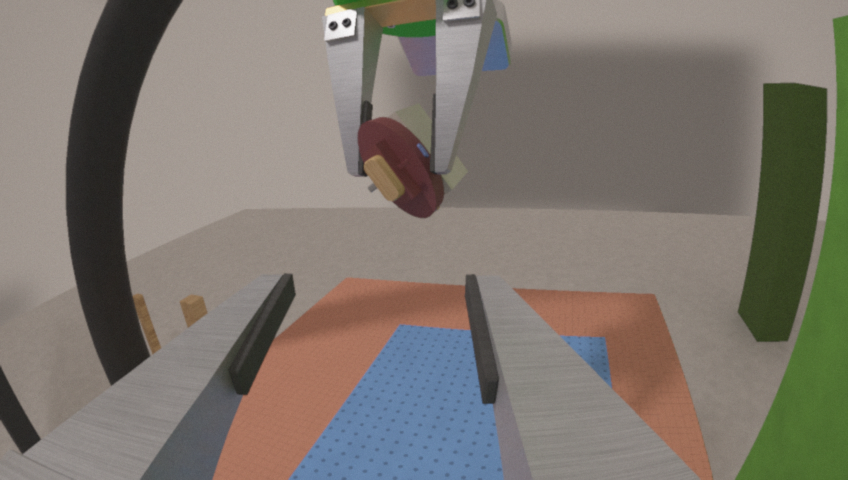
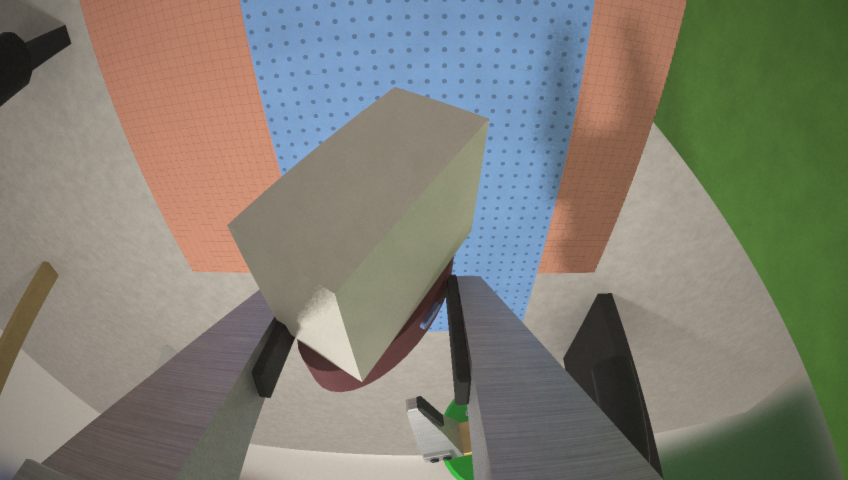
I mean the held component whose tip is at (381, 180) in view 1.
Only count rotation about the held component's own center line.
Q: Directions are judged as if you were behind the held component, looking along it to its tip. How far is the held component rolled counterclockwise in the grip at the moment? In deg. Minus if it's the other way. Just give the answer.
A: -31
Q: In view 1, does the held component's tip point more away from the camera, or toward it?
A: toward
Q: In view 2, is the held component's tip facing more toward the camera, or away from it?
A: away
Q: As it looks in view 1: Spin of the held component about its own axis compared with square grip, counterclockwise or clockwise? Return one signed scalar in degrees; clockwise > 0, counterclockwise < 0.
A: -31
